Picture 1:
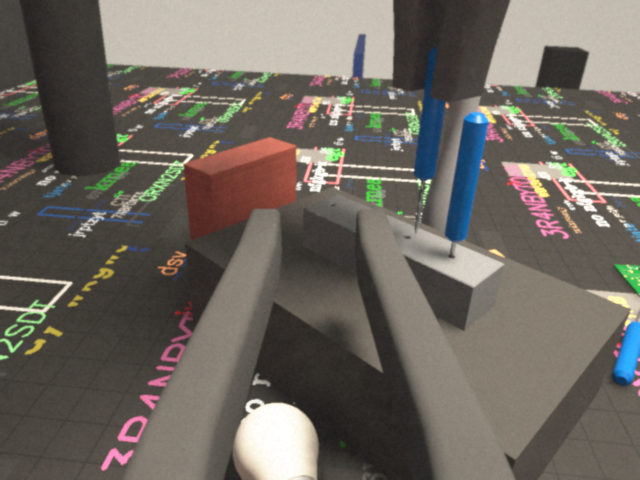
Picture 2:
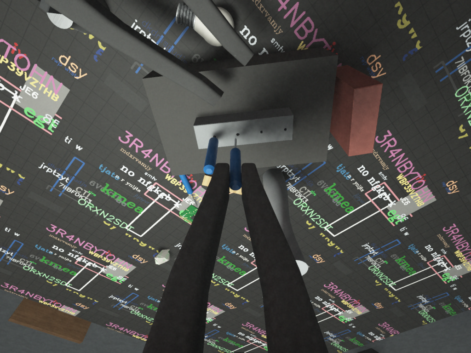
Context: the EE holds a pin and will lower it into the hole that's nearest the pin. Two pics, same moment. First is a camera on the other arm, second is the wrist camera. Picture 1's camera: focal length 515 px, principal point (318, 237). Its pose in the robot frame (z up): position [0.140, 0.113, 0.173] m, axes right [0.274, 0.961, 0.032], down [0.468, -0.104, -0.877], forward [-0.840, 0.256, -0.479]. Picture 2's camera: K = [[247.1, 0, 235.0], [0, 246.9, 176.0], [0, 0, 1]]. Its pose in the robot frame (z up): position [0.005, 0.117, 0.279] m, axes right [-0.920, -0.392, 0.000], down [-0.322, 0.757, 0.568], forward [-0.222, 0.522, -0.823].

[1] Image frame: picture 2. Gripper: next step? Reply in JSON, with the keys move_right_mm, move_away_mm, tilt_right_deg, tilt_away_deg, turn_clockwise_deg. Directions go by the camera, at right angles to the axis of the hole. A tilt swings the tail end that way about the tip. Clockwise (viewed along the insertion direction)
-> {"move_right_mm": 2.3, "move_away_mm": -2.7, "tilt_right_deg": 0, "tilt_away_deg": 0, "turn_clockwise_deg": 0}
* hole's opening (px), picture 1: (407, 237)
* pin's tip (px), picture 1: (415, 234)
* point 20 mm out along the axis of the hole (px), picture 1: (412, 194)
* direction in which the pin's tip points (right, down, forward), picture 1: [-0.03, 0.88, 0.48]
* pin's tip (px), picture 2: (235, 137)
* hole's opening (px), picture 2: (237, 134)
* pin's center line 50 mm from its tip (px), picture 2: (235, 166)
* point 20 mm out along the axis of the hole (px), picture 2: (238, 144)
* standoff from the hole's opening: 1.6 mm
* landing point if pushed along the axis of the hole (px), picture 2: (235, 137)
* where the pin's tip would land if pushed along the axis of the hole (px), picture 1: (415, 237)
